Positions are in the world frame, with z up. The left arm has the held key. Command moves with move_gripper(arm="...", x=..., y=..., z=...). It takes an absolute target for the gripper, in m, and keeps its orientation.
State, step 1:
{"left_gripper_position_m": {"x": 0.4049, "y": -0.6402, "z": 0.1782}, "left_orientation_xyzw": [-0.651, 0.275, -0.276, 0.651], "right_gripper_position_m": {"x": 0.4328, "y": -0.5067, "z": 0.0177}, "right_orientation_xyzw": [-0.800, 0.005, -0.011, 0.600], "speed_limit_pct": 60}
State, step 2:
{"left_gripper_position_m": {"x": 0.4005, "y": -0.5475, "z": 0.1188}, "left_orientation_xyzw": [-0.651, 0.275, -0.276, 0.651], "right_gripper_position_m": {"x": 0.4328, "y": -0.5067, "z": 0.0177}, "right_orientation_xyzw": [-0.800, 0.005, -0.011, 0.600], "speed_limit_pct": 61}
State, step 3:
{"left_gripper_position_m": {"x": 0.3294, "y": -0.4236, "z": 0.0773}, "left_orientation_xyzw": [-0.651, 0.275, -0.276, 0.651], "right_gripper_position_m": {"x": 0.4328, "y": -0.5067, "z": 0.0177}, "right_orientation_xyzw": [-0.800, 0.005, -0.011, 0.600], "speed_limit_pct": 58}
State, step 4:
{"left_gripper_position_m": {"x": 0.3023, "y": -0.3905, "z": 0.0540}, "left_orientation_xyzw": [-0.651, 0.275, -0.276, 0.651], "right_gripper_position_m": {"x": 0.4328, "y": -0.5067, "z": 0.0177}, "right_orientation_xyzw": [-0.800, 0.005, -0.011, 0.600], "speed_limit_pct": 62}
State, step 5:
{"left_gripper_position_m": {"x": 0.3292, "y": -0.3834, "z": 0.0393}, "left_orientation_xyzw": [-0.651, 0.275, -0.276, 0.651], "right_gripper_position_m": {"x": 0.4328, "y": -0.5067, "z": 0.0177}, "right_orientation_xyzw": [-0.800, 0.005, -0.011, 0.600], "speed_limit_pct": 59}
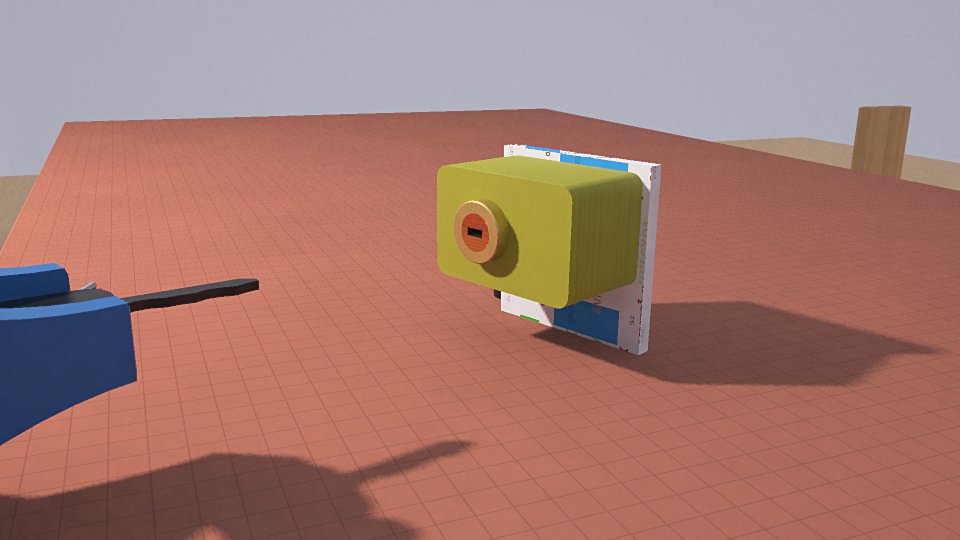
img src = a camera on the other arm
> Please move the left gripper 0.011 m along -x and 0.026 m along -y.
move_gripper(arm="left", x=0.3182, y=-0.4094, z=0.0393)
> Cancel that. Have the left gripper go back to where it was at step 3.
move_gripper(arm="left", x=0.3294, y=-0.4236, z=0.0773)
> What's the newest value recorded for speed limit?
59%
